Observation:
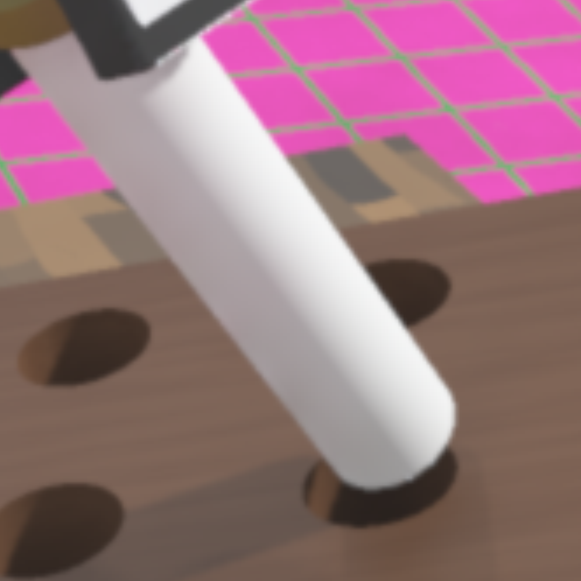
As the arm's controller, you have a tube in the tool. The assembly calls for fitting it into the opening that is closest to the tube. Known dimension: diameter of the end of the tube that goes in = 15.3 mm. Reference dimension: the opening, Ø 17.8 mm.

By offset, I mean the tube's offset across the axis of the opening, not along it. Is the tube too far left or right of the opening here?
right
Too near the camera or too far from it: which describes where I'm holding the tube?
Too far from it.
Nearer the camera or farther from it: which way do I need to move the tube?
Nearer the camera.
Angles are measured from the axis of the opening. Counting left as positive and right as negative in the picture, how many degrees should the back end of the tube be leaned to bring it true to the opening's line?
-16°
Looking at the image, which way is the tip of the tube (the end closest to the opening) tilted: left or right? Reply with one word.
right
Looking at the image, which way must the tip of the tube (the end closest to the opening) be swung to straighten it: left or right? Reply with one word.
left
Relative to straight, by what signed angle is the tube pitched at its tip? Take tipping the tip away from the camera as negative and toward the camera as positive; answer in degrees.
-14°
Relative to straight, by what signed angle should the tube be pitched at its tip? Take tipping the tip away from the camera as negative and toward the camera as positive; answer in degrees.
+14°
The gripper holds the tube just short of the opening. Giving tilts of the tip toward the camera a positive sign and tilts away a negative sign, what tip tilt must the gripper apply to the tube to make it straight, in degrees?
+14°
